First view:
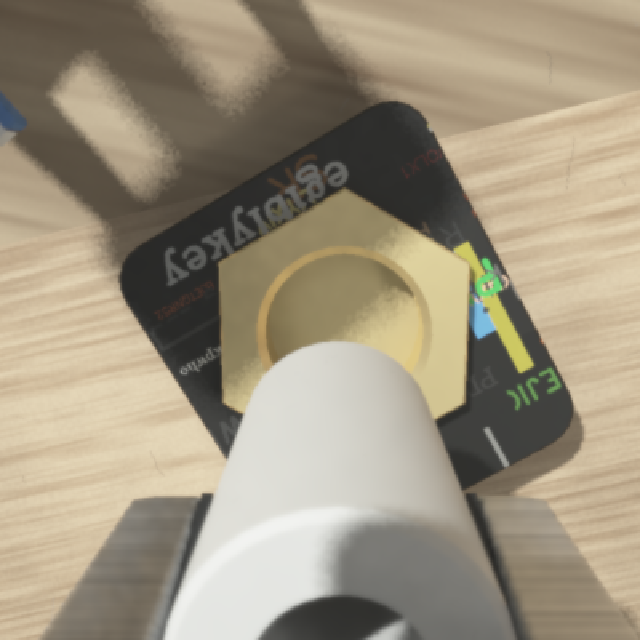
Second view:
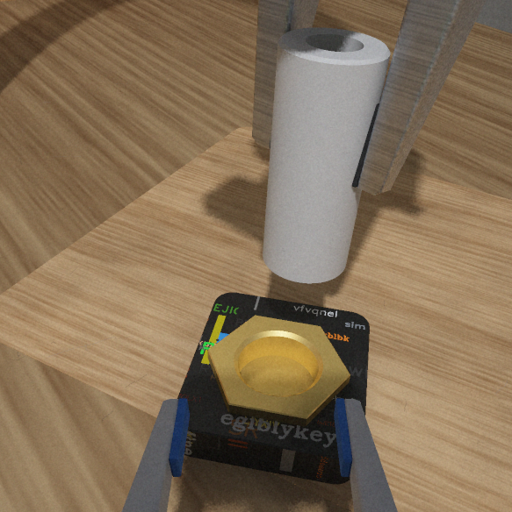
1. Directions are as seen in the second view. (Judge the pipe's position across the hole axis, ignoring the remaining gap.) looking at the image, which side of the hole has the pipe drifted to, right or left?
right

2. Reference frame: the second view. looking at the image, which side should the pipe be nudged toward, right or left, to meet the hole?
left

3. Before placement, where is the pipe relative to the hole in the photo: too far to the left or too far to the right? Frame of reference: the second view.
It's too far to the right.

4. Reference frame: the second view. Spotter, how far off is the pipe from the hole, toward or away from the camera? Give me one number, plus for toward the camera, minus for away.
-4.0 mm

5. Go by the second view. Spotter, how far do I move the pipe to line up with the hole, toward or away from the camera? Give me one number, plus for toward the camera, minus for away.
+4.0 mm
